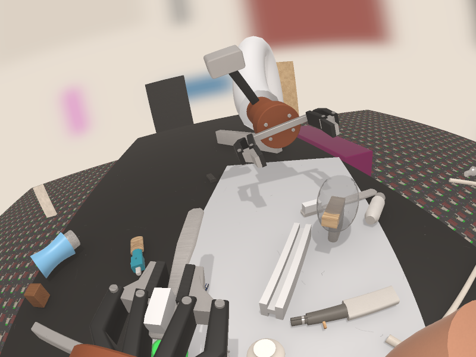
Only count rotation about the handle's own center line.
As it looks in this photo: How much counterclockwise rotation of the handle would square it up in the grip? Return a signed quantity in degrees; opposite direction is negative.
-10
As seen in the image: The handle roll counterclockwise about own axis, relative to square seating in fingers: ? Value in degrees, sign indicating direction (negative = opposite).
10
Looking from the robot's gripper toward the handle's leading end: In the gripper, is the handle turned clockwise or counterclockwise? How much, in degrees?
10° counterclockwise
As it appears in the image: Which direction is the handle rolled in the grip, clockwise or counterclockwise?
Counterclockwise
